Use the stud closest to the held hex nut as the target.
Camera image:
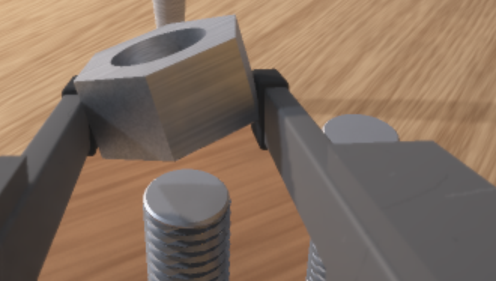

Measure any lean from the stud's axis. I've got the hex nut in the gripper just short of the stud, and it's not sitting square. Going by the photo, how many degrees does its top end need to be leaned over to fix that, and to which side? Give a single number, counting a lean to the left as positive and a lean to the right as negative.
-16°
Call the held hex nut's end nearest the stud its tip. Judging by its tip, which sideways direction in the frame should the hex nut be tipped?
Left
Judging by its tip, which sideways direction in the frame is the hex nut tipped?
Right
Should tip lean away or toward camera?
away
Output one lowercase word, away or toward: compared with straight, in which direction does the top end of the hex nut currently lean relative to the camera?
away
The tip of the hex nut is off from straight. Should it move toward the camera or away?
away
